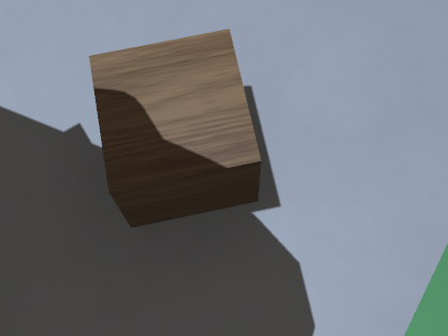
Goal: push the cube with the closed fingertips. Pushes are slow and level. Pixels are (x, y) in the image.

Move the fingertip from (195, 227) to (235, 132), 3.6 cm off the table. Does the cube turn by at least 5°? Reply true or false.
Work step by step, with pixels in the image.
In the image, it goes mostly up.
The center of mass is at (178, 132). Projected to the push's height, it's at (177, 127).
The push's line passes right of the center of mass.
Pushing up, right of the center of mass, turns it counterclockwise.
Answer: true
